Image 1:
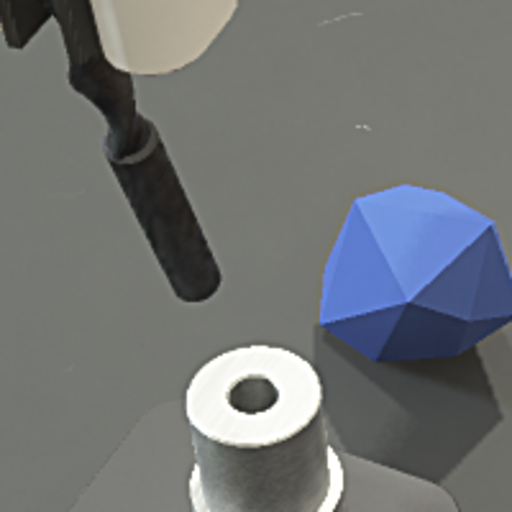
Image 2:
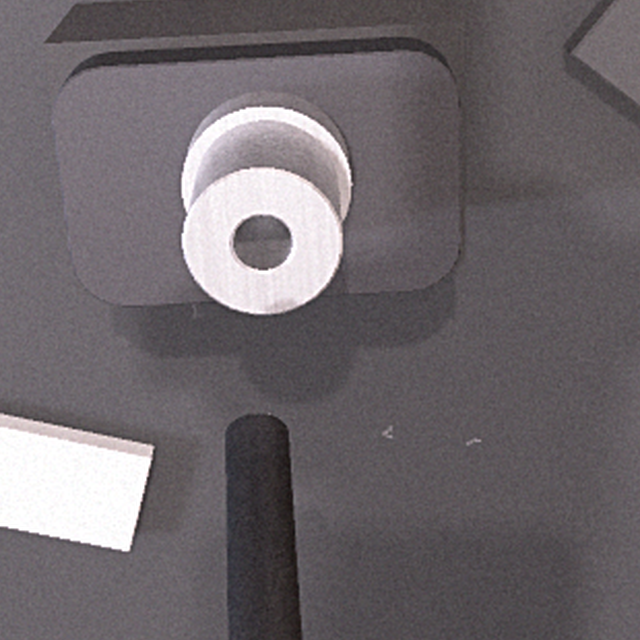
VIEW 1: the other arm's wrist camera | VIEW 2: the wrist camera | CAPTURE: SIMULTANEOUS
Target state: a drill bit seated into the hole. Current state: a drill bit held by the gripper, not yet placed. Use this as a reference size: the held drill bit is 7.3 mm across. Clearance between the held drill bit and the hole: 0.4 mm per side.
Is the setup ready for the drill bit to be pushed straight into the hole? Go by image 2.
No. Swing the drill bit's rear end 4° to the left and 17° toward the viewer, pivoting on its leading end. Shift the drill bit 1 mm to the left and 9 mm toward the viewer. Then guide it straight in.
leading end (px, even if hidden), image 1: [197, 282]
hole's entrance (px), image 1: [253, 393]
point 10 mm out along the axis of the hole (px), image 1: [247, 349]
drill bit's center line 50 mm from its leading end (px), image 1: [99, 76]
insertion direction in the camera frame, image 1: [0.11, 0.78, 0.62]
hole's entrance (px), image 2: [262, 244]
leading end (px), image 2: [256, 429]
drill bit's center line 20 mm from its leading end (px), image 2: [262, 579]
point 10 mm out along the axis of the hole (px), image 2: [260, 274]
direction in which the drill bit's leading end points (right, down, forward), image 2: [-0.07, -0.64, 0.76]
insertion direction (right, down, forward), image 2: [-0.02, -0.38, 0.93]
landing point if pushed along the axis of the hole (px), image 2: [264, 306]
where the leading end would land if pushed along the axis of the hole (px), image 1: [222, 432]
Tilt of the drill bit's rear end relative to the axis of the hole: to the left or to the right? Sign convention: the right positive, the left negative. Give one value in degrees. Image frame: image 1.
-8
